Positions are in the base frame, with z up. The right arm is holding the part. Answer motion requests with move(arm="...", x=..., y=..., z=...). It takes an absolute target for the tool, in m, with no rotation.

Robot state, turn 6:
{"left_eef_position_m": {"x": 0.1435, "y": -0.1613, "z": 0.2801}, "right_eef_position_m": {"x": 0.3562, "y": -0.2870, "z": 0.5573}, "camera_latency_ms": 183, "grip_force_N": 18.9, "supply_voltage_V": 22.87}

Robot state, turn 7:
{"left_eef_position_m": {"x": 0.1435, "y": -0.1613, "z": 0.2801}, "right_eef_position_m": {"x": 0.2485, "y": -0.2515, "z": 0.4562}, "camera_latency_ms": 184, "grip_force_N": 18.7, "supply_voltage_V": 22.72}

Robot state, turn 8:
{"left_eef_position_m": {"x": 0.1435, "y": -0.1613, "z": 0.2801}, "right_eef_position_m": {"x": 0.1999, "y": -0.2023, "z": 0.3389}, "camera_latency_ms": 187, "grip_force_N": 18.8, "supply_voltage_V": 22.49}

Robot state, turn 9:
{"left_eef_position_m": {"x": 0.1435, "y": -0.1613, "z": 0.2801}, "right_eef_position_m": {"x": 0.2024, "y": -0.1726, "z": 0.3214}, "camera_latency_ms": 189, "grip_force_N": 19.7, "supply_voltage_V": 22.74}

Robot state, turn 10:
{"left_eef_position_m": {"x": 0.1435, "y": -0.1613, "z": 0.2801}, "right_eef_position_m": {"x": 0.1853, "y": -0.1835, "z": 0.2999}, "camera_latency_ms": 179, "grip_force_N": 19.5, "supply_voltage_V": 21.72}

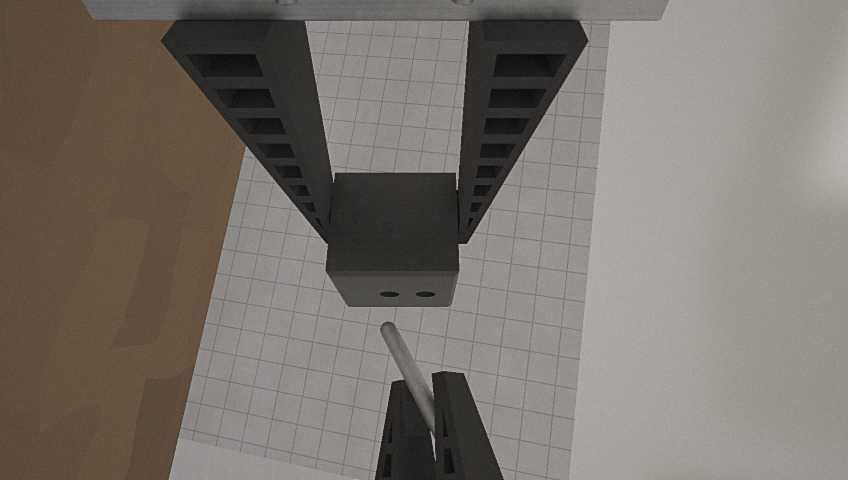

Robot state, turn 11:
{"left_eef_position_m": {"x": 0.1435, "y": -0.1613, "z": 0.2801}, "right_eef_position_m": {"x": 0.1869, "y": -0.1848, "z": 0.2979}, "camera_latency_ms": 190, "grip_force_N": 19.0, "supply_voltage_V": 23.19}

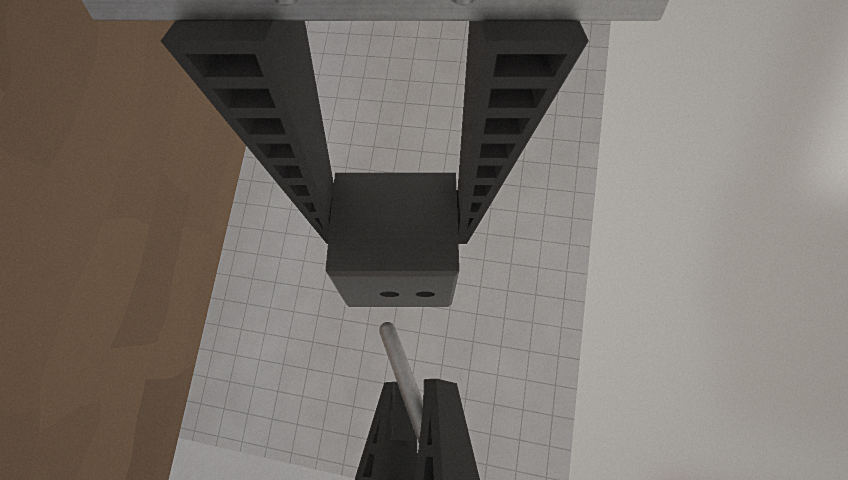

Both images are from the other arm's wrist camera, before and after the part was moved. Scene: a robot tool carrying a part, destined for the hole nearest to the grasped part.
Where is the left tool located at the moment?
{"x": 0.1435, "y": -0.1613, "z": 0.2801}
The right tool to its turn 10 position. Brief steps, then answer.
Now at {"x": 0.1869, "y": -0.1848, "z": 0.2979}
Move by {"x": -0.0016, "y": 0.0013, "z": 0.0020}
x: 0.1869 - 0.0016 = 0.1853
y: -0.1848 + 0.0013 = -0.1835
z: 0.2979 + 0.0020 = 0.2999
So: move(arm="right", x=0.1853, y=-0.1835, z=0.2999)
